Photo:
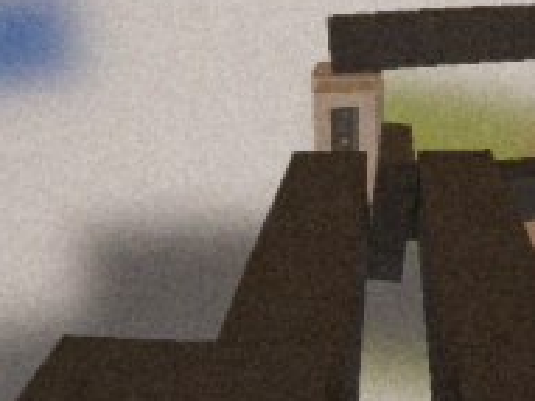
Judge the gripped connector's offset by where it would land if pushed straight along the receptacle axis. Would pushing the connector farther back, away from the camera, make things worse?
No
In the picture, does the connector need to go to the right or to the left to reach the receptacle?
It needs to go to the left.
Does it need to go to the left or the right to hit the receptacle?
left
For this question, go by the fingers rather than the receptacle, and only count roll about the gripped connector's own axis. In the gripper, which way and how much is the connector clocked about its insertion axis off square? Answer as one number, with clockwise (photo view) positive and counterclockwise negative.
8°
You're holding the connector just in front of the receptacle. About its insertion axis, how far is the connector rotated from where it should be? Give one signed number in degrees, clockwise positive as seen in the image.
+8°
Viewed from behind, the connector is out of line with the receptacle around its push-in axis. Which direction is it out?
Clockwise
